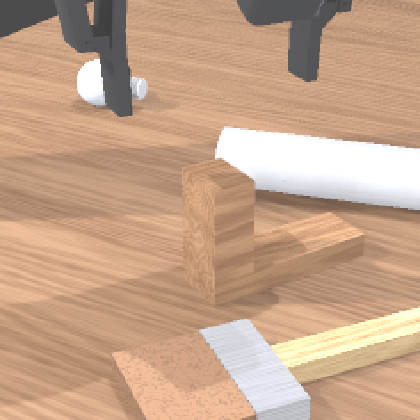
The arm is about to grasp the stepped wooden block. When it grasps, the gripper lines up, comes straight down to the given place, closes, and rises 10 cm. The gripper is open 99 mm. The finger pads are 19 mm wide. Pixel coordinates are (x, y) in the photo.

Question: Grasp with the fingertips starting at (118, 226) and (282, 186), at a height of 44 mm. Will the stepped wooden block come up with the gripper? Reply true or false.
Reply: true
